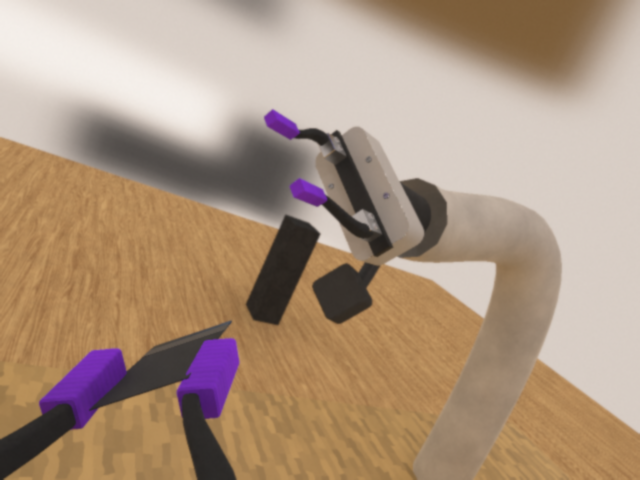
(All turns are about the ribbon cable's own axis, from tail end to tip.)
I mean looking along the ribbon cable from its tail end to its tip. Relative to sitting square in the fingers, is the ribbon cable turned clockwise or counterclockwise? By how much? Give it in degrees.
14° counterclockwise
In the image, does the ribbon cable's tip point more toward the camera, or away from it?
away
